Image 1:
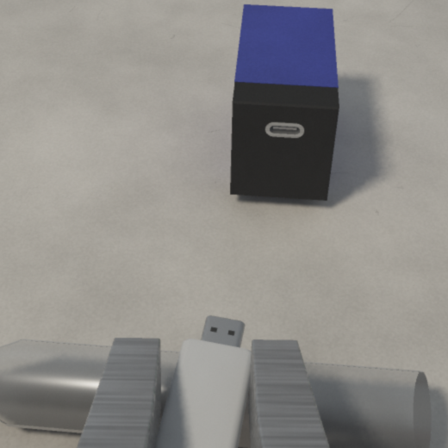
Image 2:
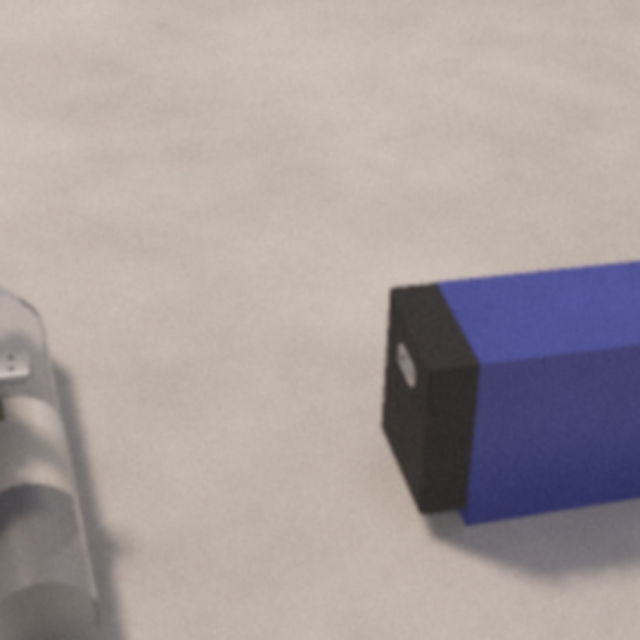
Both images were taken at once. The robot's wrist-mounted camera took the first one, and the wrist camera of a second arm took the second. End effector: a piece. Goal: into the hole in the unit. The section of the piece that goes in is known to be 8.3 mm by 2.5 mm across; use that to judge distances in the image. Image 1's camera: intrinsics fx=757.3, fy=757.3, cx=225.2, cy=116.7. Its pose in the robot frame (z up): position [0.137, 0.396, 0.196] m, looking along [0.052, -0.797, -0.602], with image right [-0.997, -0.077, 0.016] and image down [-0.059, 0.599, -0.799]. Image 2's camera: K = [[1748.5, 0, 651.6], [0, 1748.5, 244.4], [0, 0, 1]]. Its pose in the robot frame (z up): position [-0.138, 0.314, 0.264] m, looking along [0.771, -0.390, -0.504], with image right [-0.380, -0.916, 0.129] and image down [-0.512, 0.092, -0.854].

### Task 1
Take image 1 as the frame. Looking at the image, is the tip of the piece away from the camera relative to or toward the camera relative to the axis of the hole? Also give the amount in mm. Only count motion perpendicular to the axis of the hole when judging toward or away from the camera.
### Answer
toward, 1.8 mm

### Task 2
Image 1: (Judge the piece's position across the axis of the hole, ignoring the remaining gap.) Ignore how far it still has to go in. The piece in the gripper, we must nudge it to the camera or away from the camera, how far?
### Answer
Away from the camera, 1.8 mm.

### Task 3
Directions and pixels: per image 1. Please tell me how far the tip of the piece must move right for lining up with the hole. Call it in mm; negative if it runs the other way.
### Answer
11.3

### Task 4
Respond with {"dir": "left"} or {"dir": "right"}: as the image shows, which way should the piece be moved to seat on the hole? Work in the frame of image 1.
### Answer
{"dir": "right"}

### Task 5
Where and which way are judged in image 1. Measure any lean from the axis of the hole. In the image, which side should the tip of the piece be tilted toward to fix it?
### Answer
Left

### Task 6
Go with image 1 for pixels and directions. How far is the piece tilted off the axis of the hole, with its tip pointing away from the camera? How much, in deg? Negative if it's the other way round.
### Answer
-5.4

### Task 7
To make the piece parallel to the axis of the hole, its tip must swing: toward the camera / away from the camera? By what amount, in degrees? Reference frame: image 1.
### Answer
away, 5.4°
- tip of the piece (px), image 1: (225, 320)
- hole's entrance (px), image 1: (284, 130)
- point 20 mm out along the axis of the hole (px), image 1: (283, 177)
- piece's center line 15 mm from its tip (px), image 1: (210, 386)
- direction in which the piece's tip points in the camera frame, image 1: [0.20, -0.66, 0.72]
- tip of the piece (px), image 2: (31, 366)
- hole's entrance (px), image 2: (406, 365)
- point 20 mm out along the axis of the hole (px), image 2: (304, 377)
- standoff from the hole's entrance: 68.2 mm
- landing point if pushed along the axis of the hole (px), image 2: (391, 325)
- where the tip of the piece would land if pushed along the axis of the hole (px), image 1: (244, 122)

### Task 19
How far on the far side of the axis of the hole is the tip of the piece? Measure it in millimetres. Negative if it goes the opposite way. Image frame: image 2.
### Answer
8.2

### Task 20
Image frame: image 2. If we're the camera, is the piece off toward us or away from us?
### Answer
away from us
